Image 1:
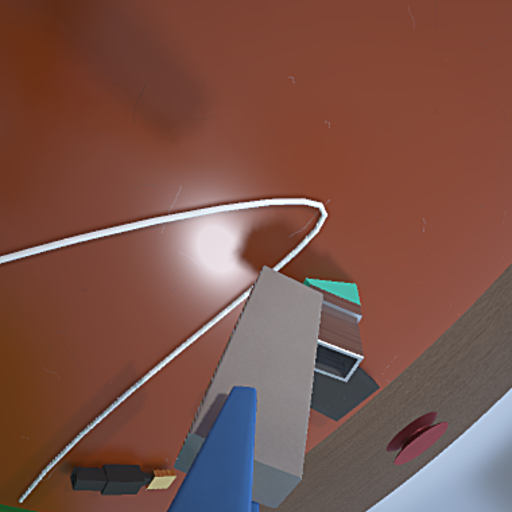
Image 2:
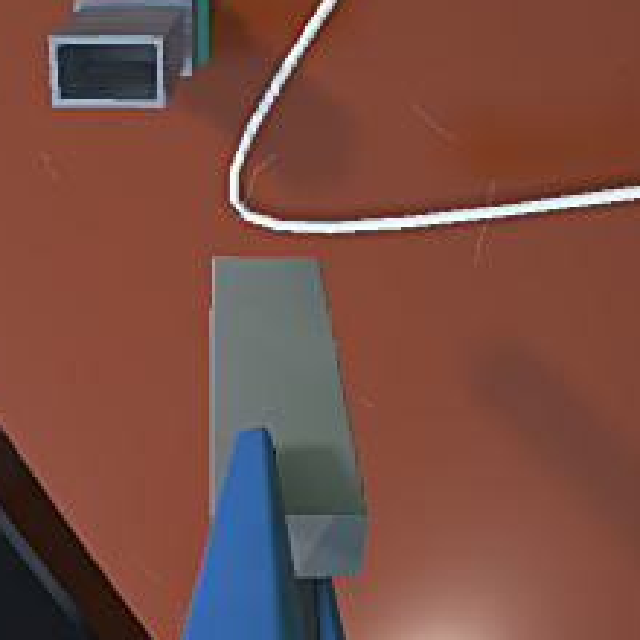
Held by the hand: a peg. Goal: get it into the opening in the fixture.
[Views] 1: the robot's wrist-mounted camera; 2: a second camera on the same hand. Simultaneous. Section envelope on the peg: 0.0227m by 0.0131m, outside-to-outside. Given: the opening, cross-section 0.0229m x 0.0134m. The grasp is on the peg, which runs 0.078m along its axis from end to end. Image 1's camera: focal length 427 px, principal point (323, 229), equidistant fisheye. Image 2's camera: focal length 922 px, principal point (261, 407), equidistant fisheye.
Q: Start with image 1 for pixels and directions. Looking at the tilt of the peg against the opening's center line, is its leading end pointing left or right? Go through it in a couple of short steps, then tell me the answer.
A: Leading end at (285, 294)
50 mm back along its center line: (259, 386)
If it were straight, that would be at (275, 394)
The difference has a component of 15.6 px left
At about 4.08 px/mm, that's 15.6 / 4.08 = 3.8 mm
Its tail end leans asin(3.8 / 50) = 4° that way, so its leading end points right
Answer: Right

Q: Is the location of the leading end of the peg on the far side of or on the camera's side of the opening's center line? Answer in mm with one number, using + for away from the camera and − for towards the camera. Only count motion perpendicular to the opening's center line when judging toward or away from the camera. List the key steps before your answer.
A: Image 1: leading end at (285, 294), opening at (329, 361)
Image 2: leading end at (264, 284), opening at (106, 71)
Let g be the gap along the axis, d the offset away from image 1's camera, and s the offset to the right in image 1
s ≈ -17.4 mm
In image 1 it looks -23.6 mm out along the axis: 0.62 g + 0.78 d + 0.05 s = -23.6
In image 2 it looks 53.4 mm across the axis (right is positive): -0.89 d - 0.46 s = 53.4
Solving: g = 27.5 mm, d = -51.0 mm
Answer: -51.0

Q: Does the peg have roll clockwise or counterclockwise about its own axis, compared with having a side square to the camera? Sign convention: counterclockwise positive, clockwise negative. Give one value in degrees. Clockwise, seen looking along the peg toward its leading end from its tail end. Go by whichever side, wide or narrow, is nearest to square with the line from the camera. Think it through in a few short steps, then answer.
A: Across its leading end, its midline runs from (256, 280) to (314, 308)
Square to the camera, that would run from (254, 285) to (317, 303)
So it's rolled about 11° clockwise
Answer: -11

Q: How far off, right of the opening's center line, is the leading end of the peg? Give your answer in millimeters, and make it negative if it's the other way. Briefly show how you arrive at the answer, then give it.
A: Leading end at (285, 294), opening at (329, 361)
Gap along the axis ≈ 27.7 mm
Pushed straight in, it lands at (289, 260)
Its miss has a component of 40.6 px left
Scale that way ≈ 2.33 px/mm
Offset = 40.6 / 2.33 = 17.4 mm
Answer: -17.4

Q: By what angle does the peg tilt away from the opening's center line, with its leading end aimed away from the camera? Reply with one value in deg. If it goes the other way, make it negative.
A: 2

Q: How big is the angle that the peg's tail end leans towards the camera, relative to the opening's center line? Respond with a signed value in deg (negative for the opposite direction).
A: 2

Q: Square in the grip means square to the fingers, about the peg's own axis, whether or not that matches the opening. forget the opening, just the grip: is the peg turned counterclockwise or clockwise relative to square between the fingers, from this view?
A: clockwise

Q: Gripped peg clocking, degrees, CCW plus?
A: -24°
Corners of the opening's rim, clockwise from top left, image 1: (313, 342), (358, 359), (344, 378), (301, 362)
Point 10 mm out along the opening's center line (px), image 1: (330, 375)
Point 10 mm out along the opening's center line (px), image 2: (97, 84)
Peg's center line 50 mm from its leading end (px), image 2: (277, 428)
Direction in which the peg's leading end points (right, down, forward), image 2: [-0.04, -0.60, 0.80]
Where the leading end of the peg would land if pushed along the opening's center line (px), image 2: (269, 228)
